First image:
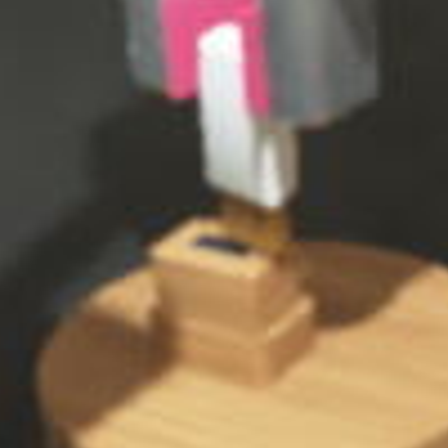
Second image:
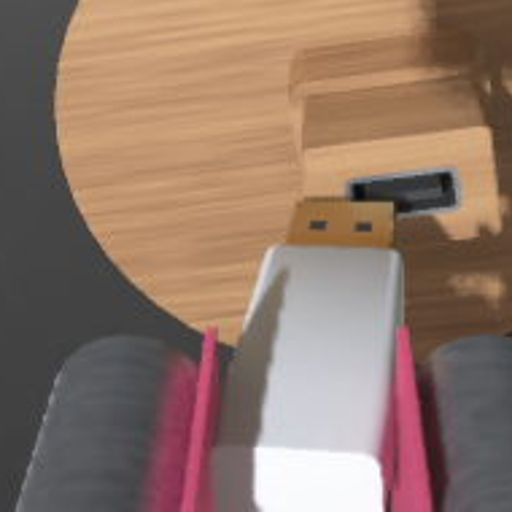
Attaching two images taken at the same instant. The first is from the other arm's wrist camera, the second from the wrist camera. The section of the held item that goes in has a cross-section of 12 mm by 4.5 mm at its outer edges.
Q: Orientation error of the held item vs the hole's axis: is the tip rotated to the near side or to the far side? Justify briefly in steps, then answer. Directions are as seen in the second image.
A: Tip at (346, 217)
30 mm back along its center line: (312, 397)
If it were straight, that would be at (357, 428)
The difference has a component of 30.8 px to the near side
At about 8.68 px/mm, that's 30.8 / 8.68 = 3.5 mm
Its tail end leans asin(3.5 / 30) = 7° that way, so its tip points to the far side
Answer: far side
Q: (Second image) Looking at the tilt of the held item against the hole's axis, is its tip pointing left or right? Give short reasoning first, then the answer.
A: Tip at (346, 217)
30 mm back along its center line: (312, 397)
If it were straight, that would be at (357, 428)
The difference has a component of 41.1 px left
At about 10.95 px/mm, that's 41.1 / 10.95 = 3.8 mm
Its tail end leans asin(3.8 / 30) = 7° that way, so its tip points right
Answer: right
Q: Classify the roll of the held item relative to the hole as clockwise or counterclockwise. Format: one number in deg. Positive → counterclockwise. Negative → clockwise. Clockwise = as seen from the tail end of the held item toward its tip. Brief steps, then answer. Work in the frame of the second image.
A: Across its tip, its midline runs from (298, 215) to (396, 218)
Matched to the hole, that would run from (298, 219) to (395, 214)
So it's rolled about 5° clockwise
Answer: -5
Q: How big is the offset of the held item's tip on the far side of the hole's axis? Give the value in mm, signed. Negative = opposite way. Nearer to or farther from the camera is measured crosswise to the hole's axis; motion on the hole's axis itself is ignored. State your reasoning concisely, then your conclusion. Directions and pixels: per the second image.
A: The second image: tip at (346, 217), hole at (403, 194)
The first image: tip at (256, 240), hole at (223, 245)
Let g be the gap along the axis, d the offset away from the second image's camera, and s the offset to the right in the second image
s ≈ -7.2 mm
In the second image it looks 1.7 mm out along the axis: 0.59 g + 0.8 d + 0.04 s = 1.7
In the first image it looks 0.3 mm out along the axis: 0.89 g + 0.34 d + 0.29 s = 0.3
Solving: g = 2.4 mm, d = 0.7 mm
Answer: 0.7
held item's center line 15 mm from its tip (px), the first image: (251, 172)
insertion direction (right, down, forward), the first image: [0.08, 0.87, 0.48]
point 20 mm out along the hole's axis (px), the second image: (421, 315)
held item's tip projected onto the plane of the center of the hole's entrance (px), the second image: (346, 204)
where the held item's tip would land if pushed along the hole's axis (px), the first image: (257, 252)
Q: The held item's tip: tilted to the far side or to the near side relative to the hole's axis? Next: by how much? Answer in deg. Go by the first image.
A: 10° to the far side
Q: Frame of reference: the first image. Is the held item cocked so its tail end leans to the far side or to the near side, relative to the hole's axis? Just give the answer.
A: near side
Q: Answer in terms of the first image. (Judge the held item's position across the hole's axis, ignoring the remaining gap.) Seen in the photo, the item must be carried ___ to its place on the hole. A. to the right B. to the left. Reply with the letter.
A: B
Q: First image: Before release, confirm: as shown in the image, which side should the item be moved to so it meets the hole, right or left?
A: Left
